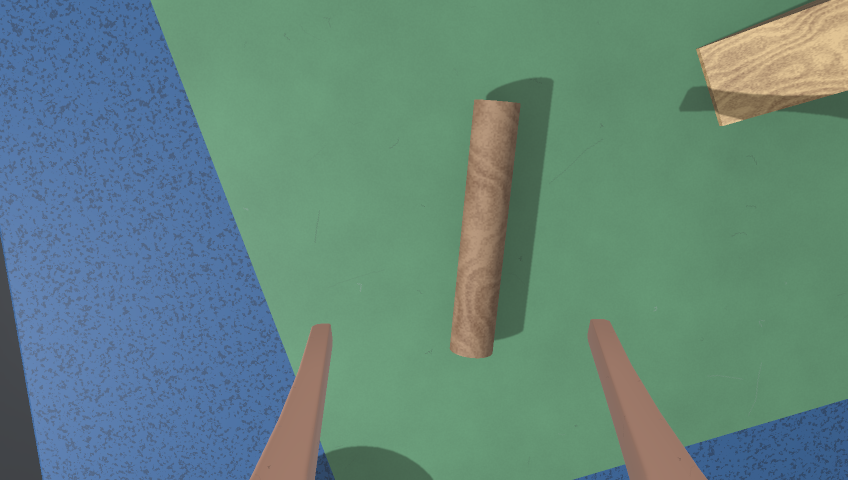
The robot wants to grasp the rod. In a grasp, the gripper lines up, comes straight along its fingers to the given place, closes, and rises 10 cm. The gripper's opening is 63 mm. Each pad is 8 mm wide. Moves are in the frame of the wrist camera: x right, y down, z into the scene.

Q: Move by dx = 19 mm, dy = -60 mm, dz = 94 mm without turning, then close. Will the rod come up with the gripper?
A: Yes.
